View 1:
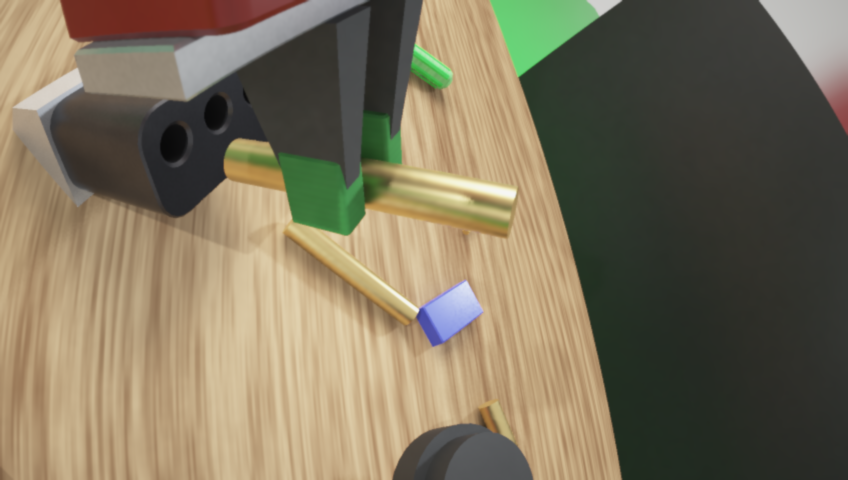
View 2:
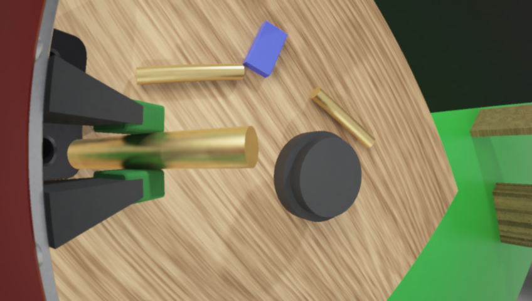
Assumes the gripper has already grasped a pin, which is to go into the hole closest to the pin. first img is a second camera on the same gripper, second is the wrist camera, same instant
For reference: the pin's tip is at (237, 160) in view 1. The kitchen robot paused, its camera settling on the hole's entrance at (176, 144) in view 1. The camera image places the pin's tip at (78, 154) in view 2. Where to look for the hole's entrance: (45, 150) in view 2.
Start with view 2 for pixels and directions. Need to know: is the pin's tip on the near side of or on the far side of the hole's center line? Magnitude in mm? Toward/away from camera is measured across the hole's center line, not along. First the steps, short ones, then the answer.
View 2: leading end at (78, 154), hole at (45, 150)
View 1: leading end at (237, 160), hole at (176, 144)
Let g be the gap along the axis, d the offset away from view 2's camera, and s the offset downward in view 2
s ≈ 1.5 mm
In view 2 it looks 12.7 mm out along the axis: 0.52 g + 0.86 d - 0.01 s = 12.7
In view 1 it looks 1.3 mm across the axis (down is positive): 0.79 d + 0.61 s = 1.3
Solving: g = 23.6 mm, d = 0.5 mm
Final answer: 0.5 mm to the far side
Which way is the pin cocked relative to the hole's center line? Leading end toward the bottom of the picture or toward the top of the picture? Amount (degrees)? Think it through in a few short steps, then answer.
Leading end at (78, 154)
50 mm back along its center line: (195, 149)
If it were straight, that would be at (194, 153)
The difference has a component of 4.0 px toward the top of the picture
At about 3.75 px/mm, that's 4.0 / 3.75 = 1.1 mm
Its rear end leans asin(1.1 / 50) = 1° that way, so its leading end points toward the bottom of the picture
Final answer: 1° down
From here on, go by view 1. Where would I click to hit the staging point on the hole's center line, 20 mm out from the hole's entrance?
(229, 153)
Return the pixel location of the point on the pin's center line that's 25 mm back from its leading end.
(325, 175)
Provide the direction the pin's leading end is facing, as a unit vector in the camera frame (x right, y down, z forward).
[-0.95, -0.21, 0.25]
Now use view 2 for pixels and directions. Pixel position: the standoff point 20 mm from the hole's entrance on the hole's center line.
(71, 150)
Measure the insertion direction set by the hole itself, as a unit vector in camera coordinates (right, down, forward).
[-0.96, 0.01, 0.29]
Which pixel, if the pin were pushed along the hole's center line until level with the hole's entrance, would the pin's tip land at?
(46, 154)
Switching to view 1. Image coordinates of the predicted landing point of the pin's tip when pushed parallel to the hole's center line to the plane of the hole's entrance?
(173, 148)
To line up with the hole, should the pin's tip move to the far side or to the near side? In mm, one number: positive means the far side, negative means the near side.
+0.9
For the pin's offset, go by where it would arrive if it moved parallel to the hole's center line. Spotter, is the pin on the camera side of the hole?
Yes
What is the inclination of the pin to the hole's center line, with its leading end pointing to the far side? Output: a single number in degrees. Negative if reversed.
-1
